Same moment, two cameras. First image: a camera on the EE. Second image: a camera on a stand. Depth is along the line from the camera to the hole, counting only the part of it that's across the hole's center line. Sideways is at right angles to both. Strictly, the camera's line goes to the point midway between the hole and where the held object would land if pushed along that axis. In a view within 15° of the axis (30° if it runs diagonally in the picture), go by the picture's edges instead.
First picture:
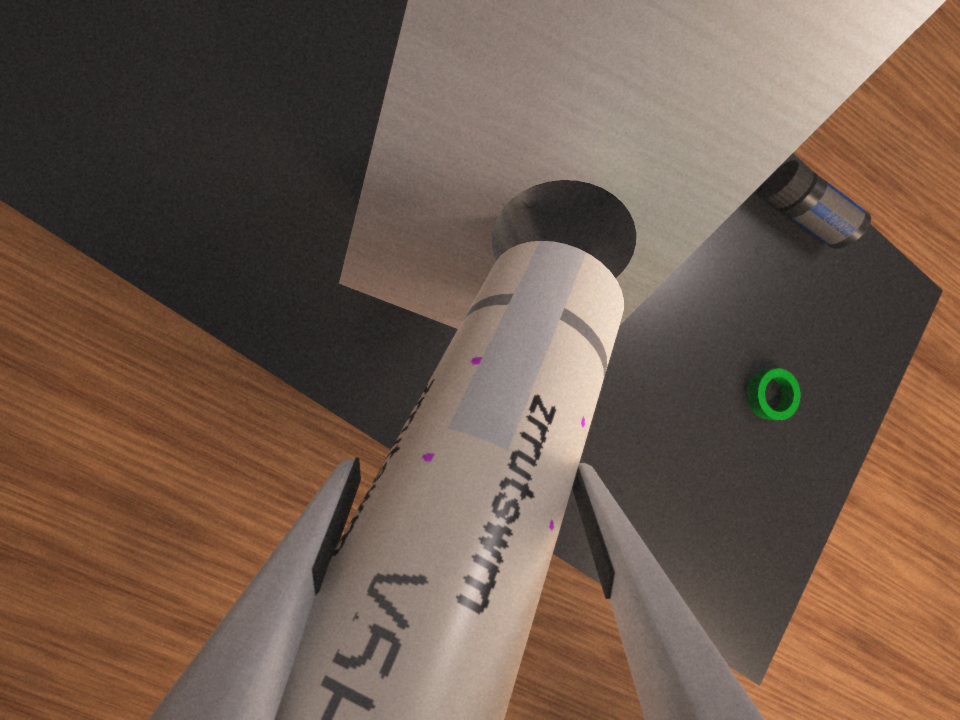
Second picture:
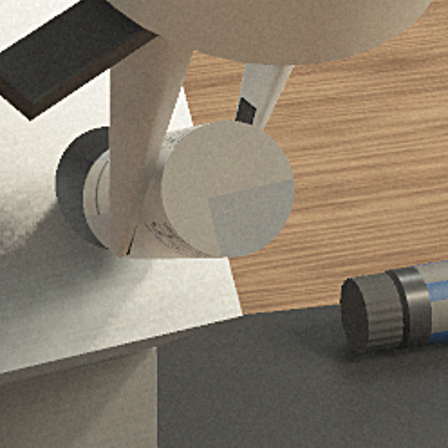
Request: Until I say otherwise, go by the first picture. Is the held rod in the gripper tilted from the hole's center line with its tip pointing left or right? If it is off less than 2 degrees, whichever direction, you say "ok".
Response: right

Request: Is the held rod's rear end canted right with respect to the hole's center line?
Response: no

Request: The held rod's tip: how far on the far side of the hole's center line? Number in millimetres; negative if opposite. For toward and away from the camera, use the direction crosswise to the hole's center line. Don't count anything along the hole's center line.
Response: +5.2

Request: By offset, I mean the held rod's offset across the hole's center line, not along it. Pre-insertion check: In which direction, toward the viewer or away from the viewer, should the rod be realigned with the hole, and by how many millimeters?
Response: Toward the viewer, 5.2 mm

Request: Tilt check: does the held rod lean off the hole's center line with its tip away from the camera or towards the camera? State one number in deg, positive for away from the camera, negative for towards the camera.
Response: -1
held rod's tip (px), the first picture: [554, 297]
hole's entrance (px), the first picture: [562, 244]
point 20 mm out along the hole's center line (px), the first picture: [558, 311]
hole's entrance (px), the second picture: [114, 188]
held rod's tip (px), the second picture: [141, 199]
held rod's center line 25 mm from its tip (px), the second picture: [165, 196]
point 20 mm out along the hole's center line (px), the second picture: [145, 171]
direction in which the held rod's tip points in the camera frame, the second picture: [-0.20, 0.00, 0.98]
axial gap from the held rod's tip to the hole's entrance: 10.7 mm
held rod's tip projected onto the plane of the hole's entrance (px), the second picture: [125, 207]
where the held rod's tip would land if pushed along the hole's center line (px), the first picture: [556, 264]
